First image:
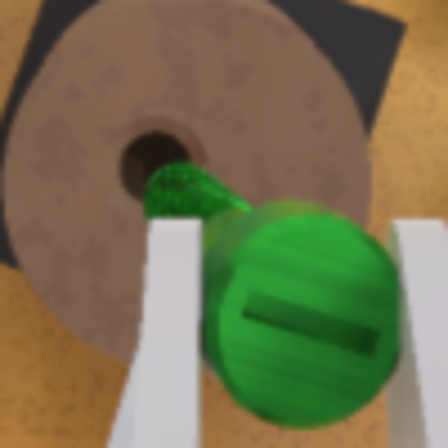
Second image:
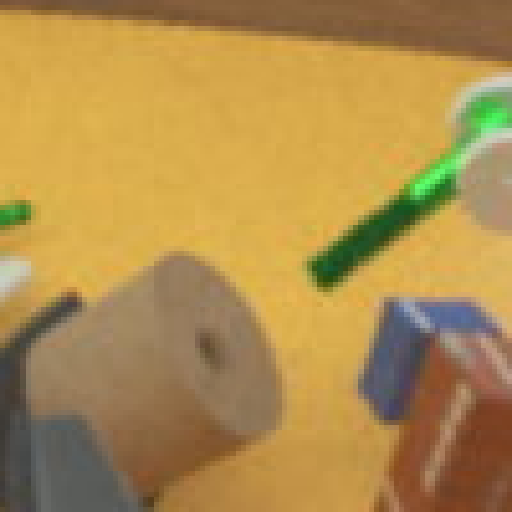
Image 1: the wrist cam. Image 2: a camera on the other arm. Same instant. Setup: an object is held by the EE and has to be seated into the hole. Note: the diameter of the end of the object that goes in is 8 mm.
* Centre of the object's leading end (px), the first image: (180, 201)
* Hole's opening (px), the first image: (155, 171)
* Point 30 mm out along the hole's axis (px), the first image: (155, 224)
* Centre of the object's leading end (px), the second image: (315, 278)
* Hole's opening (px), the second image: (216, 351)
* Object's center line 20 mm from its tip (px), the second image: (397, 216)
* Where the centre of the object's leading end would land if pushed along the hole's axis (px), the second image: (213, 339)
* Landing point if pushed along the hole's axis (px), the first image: (177, 159)
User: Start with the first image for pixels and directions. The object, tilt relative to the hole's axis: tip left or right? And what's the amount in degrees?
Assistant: 10 degrees left
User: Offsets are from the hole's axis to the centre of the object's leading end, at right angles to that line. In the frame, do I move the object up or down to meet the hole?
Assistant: down
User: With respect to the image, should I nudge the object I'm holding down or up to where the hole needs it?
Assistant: down
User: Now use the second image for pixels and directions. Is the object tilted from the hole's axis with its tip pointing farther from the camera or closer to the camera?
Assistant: Closer
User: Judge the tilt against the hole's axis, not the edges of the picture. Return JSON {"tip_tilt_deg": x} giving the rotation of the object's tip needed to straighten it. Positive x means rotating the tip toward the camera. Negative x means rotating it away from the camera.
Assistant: {"tip_tilt_deg": -9}
